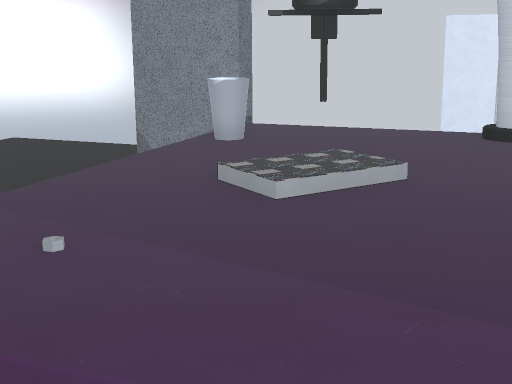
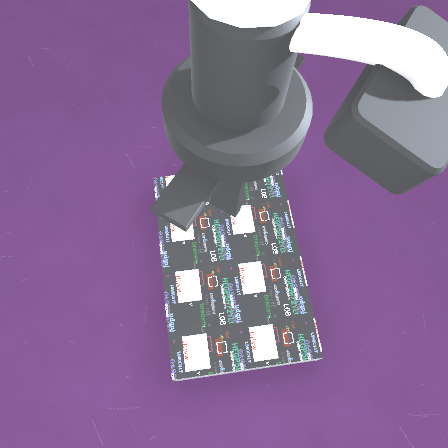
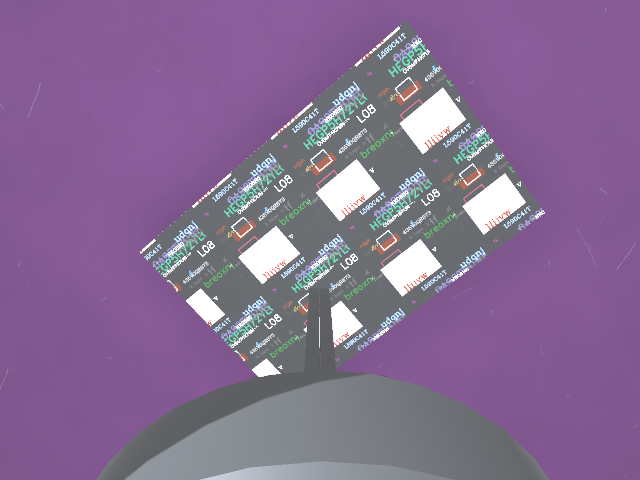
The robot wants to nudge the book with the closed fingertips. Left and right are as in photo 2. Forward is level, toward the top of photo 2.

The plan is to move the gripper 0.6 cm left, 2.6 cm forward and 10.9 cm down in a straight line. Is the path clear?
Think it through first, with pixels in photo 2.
Path of the gripper's tip: (225, 207) to (214, 229)
Height above the table: 9.3 cm to -1.7 cm
After 7.4 cm, a finger hits the book at (206, 220).
Answer: No.
